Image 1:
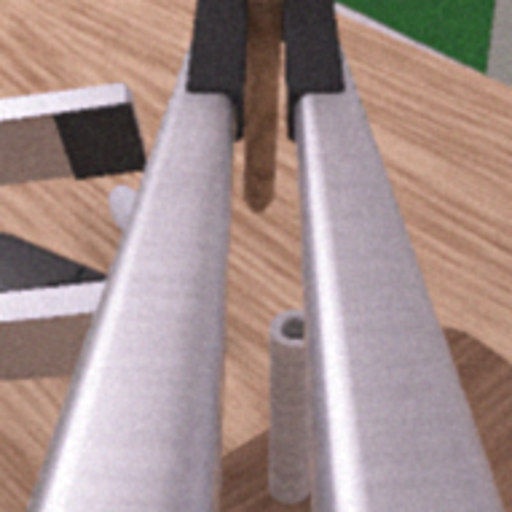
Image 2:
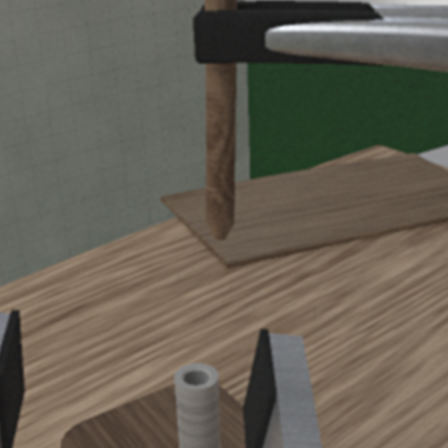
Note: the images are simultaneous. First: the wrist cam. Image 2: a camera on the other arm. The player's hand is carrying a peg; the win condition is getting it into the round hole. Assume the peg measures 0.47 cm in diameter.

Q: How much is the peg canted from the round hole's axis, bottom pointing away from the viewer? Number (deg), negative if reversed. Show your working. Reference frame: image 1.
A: If it were straight, the peg would be seen about 49° from end-on
It's seen about 47° from end-on
Its top leans 49 - 47 = 2° toward the viewer, so its bottom points away from the viewer
Answer: 2
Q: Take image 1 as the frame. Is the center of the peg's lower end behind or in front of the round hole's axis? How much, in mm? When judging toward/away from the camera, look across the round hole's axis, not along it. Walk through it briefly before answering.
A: Image 1: bottom at (258,209), round hole at (295,327)
Image 2: bottom at (220,237), round hole at (196,376)
Let g be the gap along the axis, d the offset away from image 1's camera, and s the offset to the right in image 1
s ≈ -6.1 mm
In image 1 it looks 17.5 mm out along the axis: 0.67 g + 0.74 d + 0.02 s = 17.5
In image 2 it looks 5.2 mm across the axis (right is positive): -0.99 d + 0.16 s = 5.2
Solving: g = 33.2 mm, d = -6.2 mm
Answer: In front, 6.2 mm
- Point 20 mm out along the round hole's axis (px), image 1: (297,245)
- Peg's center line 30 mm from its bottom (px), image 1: (264,40)
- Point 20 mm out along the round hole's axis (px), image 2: (191,288)
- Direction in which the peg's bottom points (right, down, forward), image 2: [0.03, 0.82, 0.56]
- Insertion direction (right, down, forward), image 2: [0.07, 0.81, 0.58]
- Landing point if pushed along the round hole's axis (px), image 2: (224,396)
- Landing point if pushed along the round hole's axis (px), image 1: (259,353)
